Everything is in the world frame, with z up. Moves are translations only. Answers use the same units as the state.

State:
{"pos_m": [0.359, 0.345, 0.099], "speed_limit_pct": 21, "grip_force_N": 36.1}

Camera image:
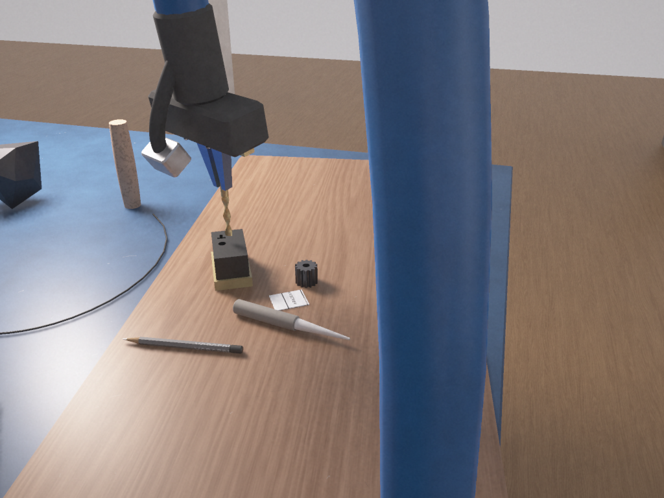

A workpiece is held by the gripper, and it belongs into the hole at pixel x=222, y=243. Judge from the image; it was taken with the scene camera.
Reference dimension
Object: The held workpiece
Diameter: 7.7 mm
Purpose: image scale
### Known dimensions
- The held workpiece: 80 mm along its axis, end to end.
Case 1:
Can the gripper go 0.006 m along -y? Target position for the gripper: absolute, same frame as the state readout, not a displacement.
[0.359, 0.339, 0.099]
